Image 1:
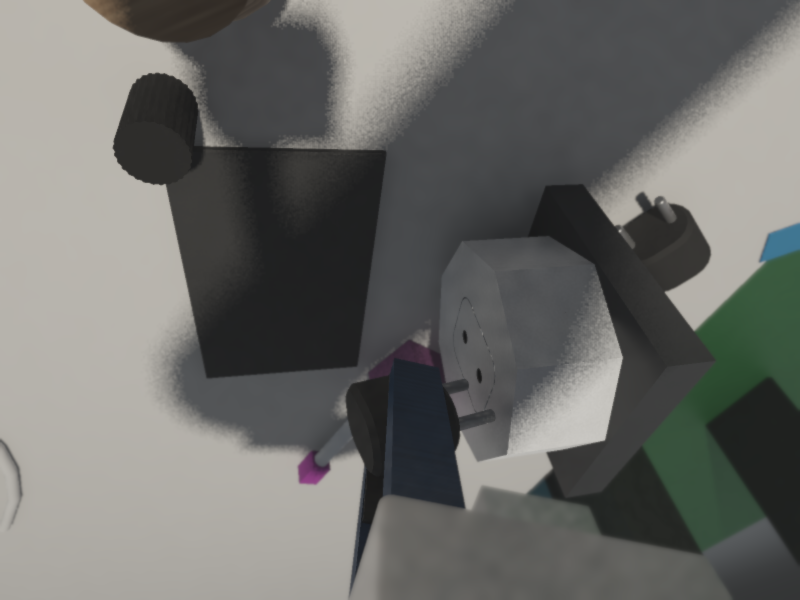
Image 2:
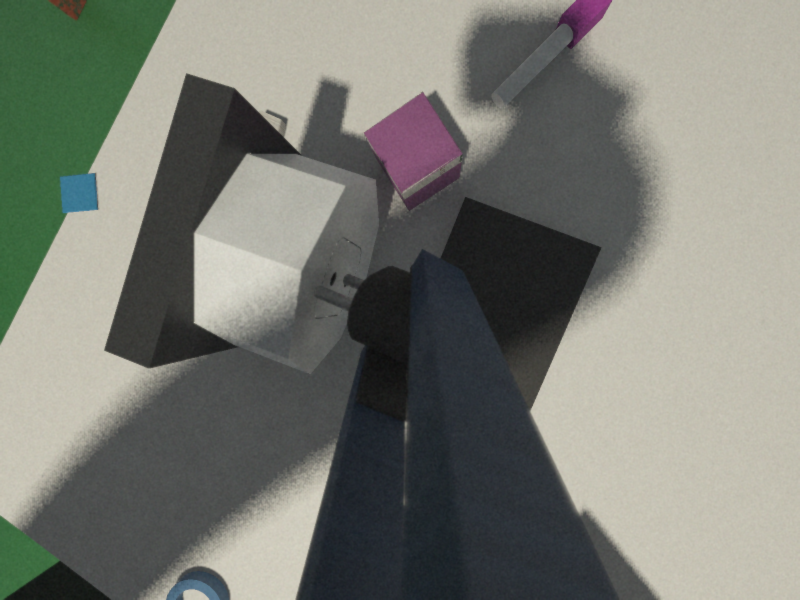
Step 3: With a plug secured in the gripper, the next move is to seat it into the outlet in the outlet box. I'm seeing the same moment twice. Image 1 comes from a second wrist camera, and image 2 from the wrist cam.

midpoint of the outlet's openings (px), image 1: (471, 355)
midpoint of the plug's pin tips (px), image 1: (479, 398)
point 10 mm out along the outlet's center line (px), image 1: (447, 358)
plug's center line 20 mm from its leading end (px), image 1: (428, 411)
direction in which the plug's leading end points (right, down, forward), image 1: [0.93, -0.16, 0.33]
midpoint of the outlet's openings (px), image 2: (340, 280)
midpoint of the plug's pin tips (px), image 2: (332, 284)
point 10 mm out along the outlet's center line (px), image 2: (362, 288)
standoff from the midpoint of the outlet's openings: 4 mm
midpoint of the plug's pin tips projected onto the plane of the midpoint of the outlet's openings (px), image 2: (323, 281)
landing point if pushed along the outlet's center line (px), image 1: (488, 397)
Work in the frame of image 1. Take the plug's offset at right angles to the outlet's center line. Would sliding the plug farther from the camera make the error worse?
No
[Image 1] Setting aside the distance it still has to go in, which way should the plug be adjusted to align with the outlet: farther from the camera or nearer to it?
Farther
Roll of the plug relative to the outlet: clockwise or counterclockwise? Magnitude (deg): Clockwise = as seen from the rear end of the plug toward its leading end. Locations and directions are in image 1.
20° counterclockwise
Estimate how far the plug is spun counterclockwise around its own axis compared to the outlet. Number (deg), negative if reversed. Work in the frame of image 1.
20
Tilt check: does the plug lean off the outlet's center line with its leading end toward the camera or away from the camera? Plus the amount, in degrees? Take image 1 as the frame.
7° away
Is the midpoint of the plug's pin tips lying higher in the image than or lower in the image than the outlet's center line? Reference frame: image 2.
lower
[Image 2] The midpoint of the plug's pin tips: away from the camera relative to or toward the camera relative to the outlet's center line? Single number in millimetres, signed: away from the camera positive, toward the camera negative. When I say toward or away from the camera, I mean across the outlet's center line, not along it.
-20
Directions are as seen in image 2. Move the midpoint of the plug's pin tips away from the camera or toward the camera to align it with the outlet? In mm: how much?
20 mm away
